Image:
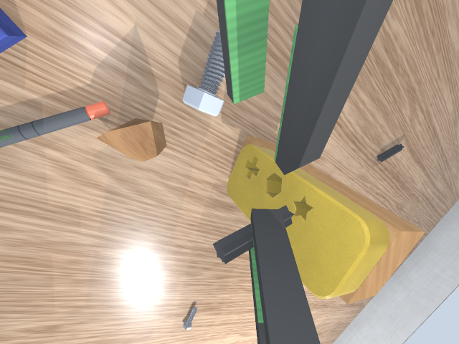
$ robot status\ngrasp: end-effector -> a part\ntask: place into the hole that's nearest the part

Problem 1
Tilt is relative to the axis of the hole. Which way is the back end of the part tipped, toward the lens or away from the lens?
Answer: Away from the lens
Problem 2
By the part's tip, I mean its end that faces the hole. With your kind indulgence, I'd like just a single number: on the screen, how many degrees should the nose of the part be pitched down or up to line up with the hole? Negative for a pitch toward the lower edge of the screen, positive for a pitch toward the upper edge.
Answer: -25°
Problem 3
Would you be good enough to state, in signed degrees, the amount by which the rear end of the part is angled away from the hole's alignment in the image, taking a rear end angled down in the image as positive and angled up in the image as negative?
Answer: +25°
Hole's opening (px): x=301, y=208
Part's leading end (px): x=286, y=214
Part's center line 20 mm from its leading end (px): x=257, y=230
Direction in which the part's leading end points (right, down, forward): [0.79, -0.29, 0.54]
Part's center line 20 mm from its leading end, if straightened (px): x=256, y=212
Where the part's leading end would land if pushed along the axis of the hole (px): x=298, y=215
